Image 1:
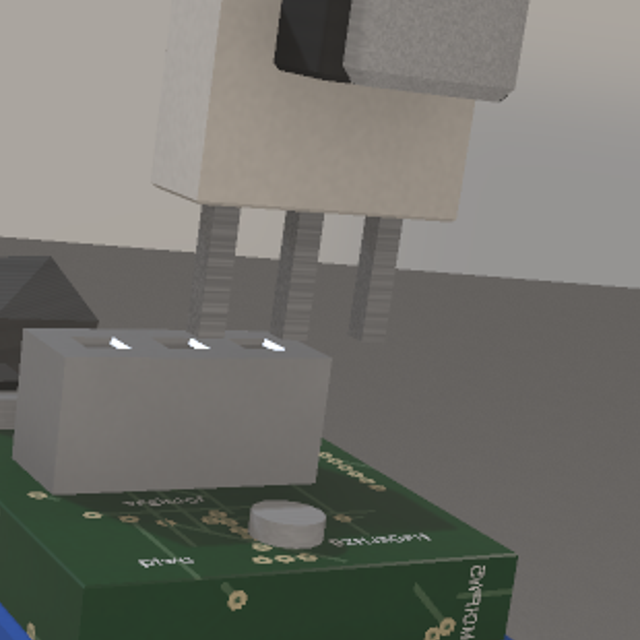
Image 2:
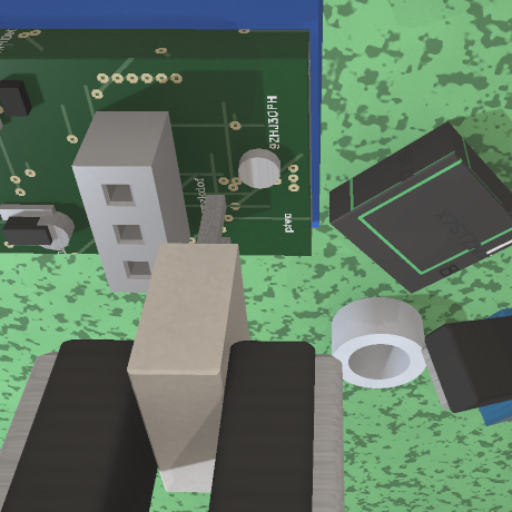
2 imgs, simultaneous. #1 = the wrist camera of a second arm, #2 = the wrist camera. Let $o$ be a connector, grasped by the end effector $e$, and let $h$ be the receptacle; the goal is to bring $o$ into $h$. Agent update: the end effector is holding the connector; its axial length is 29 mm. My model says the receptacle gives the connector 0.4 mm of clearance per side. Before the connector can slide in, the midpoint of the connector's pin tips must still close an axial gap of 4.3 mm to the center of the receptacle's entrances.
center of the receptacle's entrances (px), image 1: (180, 343)
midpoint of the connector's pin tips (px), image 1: (288, 336)
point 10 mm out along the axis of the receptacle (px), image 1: (192, 238)
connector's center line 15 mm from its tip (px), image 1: (311, 164)
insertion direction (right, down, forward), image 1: [-0.13, 0.96, 0.23]
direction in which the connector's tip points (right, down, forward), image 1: [-0.14, 0.96, 0.23]
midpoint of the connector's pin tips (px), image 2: (222, 243)
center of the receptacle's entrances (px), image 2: (129, 234)
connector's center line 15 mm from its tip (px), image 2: (207, 332)
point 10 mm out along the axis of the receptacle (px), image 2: (112, 288)
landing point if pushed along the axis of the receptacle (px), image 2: (226, 221)
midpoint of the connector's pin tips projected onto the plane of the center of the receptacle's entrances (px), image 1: (281, 384)
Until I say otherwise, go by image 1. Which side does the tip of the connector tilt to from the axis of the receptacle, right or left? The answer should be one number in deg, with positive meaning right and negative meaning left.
-1
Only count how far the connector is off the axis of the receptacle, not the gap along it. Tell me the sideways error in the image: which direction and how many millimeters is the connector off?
Right, 9.5 mm
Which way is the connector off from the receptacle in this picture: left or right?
right
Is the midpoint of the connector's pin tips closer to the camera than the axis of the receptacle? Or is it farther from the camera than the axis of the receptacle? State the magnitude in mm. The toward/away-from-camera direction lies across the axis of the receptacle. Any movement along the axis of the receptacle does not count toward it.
11.5 mm closer
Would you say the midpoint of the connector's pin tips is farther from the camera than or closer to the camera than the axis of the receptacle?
closer
